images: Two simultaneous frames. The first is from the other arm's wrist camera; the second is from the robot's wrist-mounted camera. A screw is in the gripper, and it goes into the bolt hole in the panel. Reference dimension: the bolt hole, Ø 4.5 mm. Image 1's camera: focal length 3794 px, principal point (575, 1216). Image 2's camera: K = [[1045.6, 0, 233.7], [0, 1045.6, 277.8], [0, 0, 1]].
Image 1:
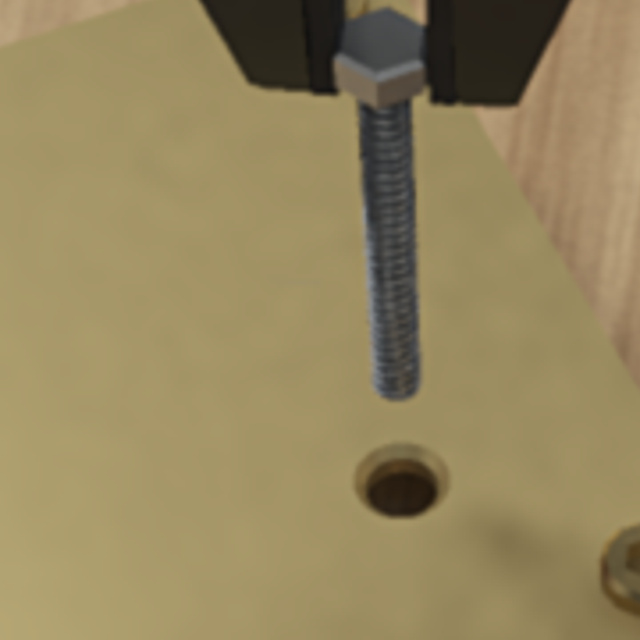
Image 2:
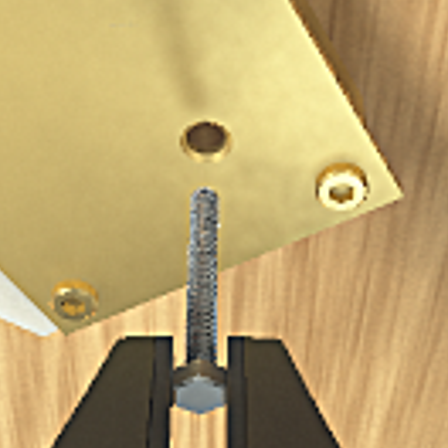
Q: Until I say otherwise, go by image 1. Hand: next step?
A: It's lined up and straight, so guide it straight in.
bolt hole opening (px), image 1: (402, 481)
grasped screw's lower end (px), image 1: (396, 384)
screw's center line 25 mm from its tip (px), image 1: (383, 70)
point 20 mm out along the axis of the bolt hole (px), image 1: (391, 253)
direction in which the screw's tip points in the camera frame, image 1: [-0.01, 0.46, 0.89]
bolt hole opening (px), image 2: (206, 142)
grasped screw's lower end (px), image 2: (204, 197)
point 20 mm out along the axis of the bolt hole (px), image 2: (202, 266)
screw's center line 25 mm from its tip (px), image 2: (200, 378)
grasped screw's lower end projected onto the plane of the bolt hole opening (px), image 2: (206, 144)
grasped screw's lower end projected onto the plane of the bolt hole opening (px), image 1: (401, 484)
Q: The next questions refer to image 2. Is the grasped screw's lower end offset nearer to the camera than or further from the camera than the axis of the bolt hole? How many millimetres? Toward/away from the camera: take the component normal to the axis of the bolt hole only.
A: 0 mm
